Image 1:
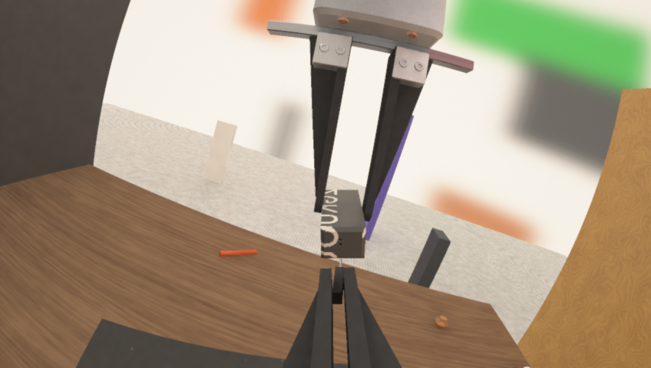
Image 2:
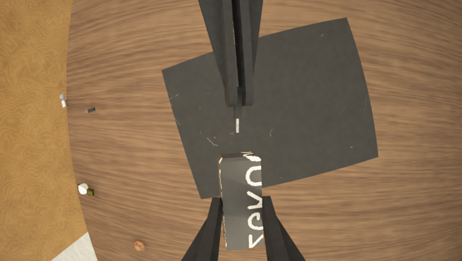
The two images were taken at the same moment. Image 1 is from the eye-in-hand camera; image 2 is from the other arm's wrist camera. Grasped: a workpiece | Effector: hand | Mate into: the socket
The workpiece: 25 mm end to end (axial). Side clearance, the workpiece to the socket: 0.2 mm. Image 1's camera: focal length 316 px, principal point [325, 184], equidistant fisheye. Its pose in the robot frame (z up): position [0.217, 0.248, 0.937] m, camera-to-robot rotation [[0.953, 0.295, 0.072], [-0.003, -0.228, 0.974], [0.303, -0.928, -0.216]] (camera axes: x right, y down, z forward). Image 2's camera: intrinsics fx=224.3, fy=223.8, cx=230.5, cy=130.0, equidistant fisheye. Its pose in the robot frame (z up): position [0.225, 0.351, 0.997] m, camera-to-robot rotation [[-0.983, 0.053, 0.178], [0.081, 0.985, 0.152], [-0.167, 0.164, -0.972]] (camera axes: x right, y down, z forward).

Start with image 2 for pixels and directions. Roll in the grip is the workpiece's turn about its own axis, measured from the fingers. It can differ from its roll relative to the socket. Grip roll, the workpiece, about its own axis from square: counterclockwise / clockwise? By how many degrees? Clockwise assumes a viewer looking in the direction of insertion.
Unclear from this view: probably between 21.0 degrees clockwise and 14.0 degrees counterclockwise. I'd look again from closer, or from another side.
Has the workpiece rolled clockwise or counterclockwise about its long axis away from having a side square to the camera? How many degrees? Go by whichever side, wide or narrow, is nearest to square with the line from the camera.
Unclear from this view: probably between 26.0 degrees clockwise and 45.0 degrees counterclockwise. A closer look or another angle would help.
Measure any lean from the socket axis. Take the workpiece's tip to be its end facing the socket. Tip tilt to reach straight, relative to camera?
2.0° away from the camera.
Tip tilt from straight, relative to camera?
2.0° toward the camera.
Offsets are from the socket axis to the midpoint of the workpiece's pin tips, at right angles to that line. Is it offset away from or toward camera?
Away
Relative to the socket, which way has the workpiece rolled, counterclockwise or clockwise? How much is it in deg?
Hard to tell from this view: probably between 19.0 degrees clockwise and 16.0 degrees counterclockwise. A closer look or another angle would help.
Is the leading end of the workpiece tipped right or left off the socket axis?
left
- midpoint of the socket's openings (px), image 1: [340, 242]
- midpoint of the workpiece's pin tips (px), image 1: [340, 262]
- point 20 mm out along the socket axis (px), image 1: [341, 265]
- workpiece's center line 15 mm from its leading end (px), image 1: [338, 283]
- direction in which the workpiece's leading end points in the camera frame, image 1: [0.10, -0.33, 0.94]
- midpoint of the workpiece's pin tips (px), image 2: [237, 132]
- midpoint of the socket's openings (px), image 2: [240, 155]
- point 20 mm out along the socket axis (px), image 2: [237, 117]
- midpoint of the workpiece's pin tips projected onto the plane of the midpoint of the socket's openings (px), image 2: [238, 154]
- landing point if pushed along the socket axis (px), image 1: [340, 248]
